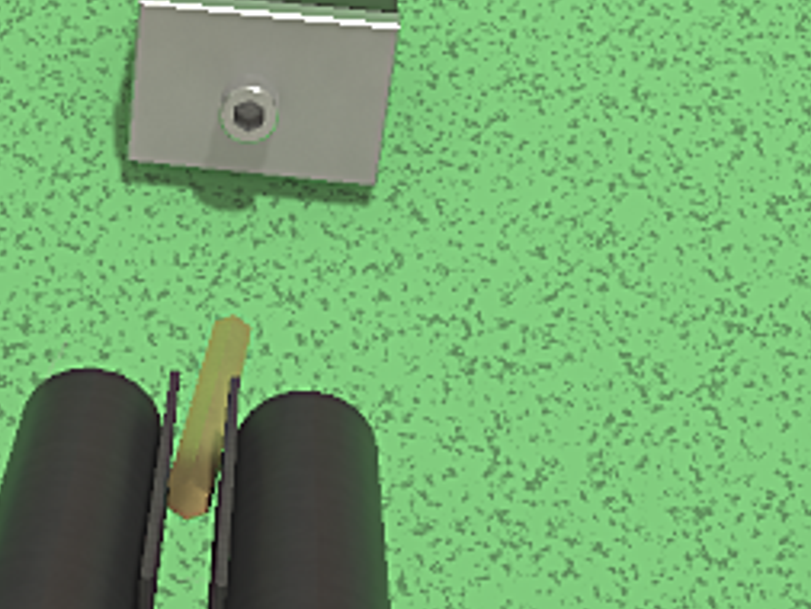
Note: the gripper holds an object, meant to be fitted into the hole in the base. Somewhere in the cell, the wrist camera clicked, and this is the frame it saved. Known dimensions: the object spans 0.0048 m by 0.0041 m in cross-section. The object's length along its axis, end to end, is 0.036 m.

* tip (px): (232, 332)
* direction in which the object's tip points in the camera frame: [0.16, -0.44, 0.88]
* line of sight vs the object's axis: 26°
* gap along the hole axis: 72.7 mm
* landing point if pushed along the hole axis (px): (248, 120)
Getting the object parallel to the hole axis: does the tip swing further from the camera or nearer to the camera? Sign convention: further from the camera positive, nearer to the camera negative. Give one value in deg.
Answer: 0
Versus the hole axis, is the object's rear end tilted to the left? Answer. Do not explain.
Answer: yes
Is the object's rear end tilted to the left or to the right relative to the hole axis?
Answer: left
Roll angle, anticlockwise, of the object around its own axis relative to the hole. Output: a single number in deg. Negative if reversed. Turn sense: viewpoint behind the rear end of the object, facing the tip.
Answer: 0
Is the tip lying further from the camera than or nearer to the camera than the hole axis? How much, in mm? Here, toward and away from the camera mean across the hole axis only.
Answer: 0.7 mm further
